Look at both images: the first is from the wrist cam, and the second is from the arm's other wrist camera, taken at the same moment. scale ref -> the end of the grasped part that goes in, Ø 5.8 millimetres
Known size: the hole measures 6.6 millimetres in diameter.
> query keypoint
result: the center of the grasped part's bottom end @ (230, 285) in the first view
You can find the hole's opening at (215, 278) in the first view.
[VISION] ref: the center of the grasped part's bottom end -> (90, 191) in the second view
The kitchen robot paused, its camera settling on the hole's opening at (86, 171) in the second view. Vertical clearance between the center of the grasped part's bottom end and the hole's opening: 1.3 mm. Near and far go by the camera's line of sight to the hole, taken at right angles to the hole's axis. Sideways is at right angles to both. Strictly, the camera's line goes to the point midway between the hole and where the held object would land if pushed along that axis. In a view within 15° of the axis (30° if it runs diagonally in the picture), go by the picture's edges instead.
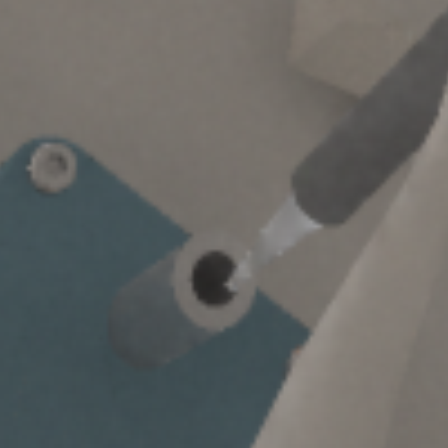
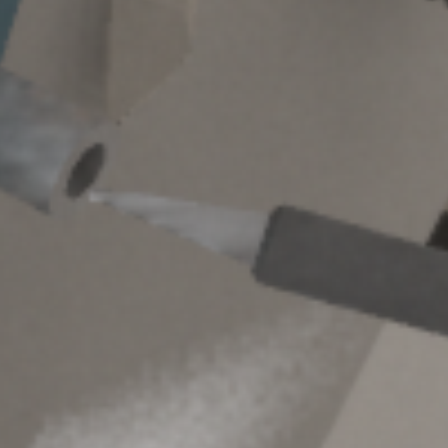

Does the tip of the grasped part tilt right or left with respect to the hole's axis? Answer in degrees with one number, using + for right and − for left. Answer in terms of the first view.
-6

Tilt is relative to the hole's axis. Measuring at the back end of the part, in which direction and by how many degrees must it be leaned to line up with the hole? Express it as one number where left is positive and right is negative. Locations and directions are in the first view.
+6°
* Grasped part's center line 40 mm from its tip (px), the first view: (420, 91)

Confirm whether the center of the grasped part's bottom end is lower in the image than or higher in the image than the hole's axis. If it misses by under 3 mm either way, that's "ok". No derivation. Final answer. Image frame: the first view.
ok

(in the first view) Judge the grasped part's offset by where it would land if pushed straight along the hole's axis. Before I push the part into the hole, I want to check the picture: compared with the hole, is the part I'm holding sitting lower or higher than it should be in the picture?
lower
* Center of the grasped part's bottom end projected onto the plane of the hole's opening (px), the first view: (225, 288)
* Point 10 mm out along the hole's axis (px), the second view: (164, 211)
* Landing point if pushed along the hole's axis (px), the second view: (80, 186)
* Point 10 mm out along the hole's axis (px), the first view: (251, 255)
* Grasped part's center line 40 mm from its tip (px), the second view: (446, 293)

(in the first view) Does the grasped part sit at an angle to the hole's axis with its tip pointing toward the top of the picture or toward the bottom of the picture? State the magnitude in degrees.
Down, 18 deg

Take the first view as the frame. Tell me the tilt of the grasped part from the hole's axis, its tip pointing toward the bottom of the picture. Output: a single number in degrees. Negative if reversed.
18
